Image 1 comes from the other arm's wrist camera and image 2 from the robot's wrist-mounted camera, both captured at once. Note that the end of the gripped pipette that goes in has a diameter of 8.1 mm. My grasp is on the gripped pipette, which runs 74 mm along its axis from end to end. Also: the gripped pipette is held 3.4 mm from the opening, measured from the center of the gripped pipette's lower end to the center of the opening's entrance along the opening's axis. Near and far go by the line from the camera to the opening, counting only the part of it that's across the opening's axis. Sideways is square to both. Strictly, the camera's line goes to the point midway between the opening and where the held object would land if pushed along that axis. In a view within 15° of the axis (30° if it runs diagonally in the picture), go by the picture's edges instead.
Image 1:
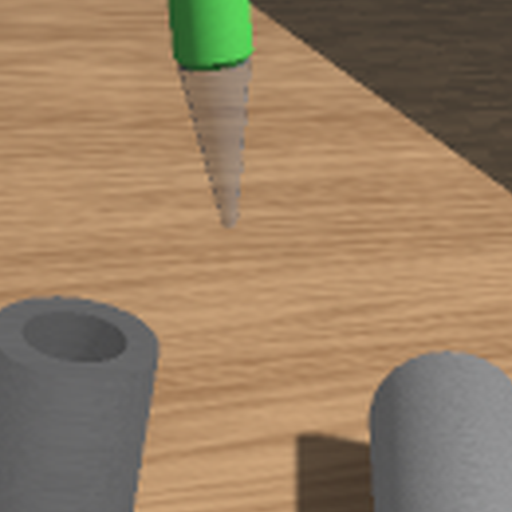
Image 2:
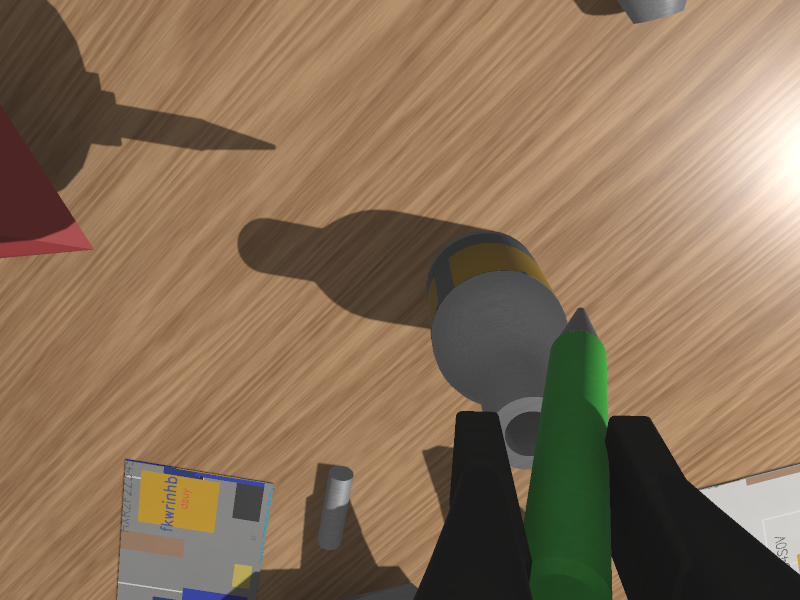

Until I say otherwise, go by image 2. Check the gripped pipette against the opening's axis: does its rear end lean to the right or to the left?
left
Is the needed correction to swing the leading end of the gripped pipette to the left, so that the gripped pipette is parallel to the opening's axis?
yes
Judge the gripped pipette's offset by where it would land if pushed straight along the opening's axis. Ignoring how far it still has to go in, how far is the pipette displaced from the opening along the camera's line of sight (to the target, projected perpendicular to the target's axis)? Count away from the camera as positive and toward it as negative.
-23.0 mm
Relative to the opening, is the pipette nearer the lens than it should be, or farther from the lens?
Nearer
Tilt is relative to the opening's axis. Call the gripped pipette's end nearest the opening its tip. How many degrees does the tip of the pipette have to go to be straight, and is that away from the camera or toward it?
7.0°, toward the camera
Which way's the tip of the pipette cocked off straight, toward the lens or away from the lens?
Away
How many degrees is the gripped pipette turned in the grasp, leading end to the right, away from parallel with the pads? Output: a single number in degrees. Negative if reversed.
+15.0
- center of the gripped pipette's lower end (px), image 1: [229, 225]
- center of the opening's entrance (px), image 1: [74, 336]
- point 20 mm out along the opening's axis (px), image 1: [100, 156]
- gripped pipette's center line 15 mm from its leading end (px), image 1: [217, 98]
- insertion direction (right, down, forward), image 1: [-0.13, 0.91, 0.38]
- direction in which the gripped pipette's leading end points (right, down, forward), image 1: [0.11, 0.95, 0.29]
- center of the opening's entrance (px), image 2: [530, 434]
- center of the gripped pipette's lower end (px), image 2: [580, 311]
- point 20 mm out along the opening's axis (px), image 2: [550, 494]
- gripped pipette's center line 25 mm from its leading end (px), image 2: [577, 369]
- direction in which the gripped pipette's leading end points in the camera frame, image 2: [0.26, -0.34, 0.90]
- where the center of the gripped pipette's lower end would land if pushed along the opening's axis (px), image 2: [576, 304]
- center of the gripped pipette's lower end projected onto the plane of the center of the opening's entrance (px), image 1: [224, 253]
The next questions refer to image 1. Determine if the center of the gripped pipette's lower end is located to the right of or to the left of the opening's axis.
right
